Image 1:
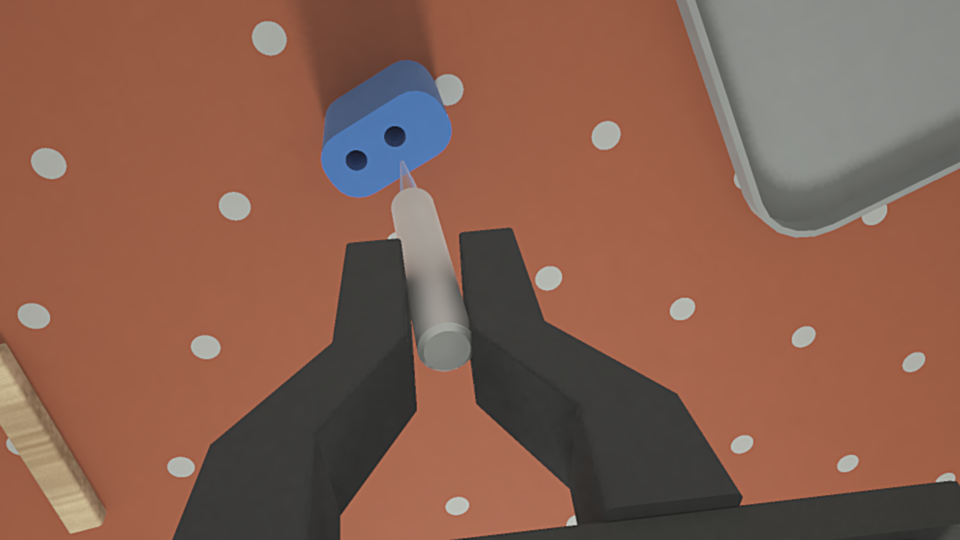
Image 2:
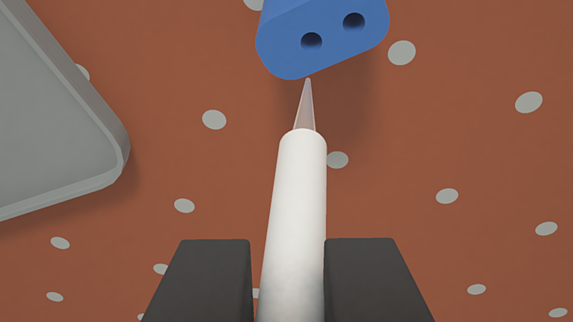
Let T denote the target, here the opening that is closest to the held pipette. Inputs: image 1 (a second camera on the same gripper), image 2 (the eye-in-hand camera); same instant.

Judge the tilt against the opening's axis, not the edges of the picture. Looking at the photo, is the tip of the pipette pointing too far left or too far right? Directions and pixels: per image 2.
It's pointing too far right.
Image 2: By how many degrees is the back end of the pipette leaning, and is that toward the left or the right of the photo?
2°, toward the left.
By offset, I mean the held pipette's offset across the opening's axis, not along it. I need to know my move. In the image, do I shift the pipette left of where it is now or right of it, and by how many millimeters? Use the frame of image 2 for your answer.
Right of it, 0.7 mm
